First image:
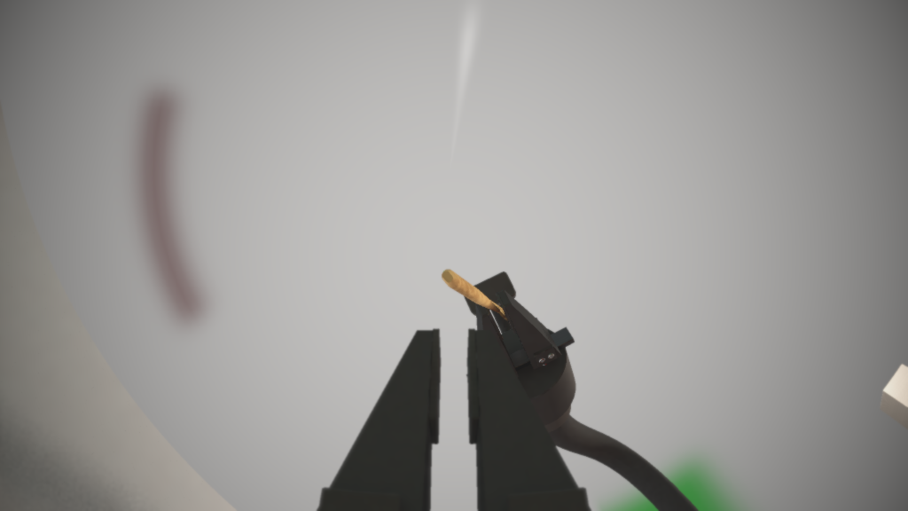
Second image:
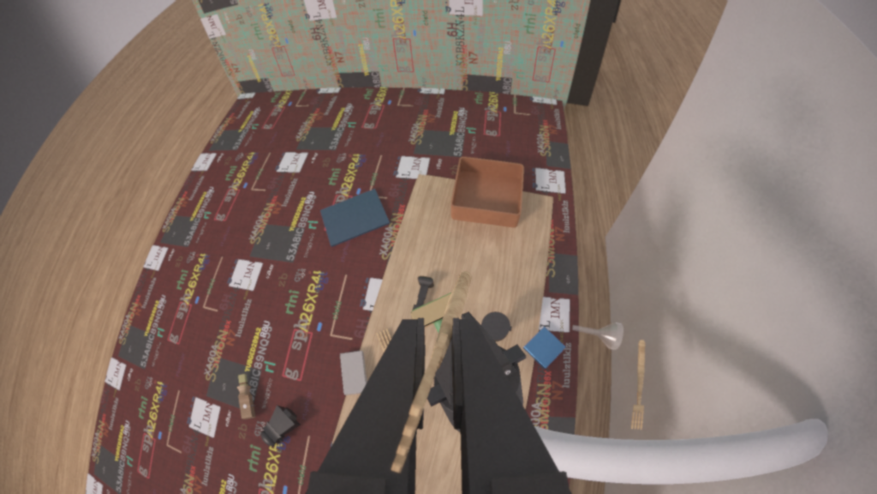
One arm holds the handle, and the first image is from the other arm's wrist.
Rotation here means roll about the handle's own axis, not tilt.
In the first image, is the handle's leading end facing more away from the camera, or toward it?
Toward
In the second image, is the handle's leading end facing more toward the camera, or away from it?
Away
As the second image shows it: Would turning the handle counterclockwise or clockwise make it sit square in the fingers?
Counterclockwise
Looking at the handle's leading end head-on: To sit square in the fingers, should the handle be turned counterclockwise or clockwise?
Clockwise
